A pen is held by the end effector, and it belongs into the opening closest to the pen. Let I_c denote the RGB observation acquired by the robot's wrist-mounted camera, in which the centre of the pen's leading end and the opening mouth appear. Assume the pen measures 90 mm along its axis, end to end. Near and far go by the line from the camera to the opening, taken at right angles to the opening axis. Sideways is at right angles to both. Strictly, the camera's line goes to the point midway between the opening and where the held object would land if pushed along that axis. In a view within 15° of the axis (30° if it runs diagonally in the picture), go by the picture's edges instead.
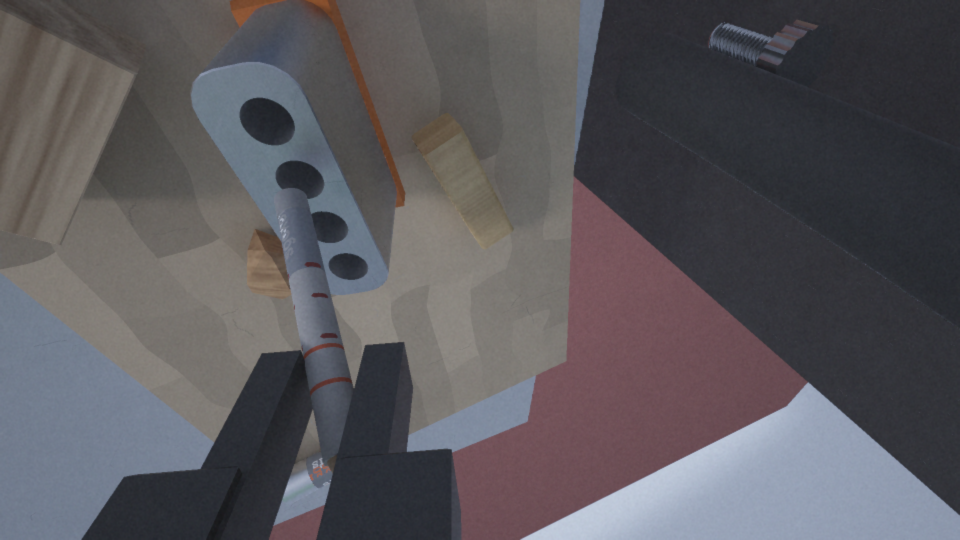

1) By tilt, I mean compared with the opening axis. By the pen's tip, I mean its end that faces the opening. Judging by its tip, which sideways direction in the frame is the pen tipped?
Left
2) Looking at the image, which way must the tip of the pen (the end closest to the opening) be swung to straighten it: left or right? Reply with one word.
right
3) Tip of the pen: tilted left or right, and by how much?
Left by 20°
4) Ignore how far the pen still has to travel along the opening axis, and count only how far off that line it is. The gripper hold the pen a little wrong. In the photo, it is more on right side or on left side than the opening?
Left side
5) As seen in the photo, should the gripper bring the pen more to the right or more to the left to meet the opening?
It should bring it more to the right.
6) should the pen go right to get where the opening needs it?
yes
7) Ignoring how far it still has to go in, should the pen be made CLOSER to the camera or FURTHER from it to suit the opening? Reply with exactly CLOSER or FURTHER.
FURTHER
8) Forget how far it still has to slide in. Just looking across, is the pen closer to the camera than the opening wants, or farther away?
closer
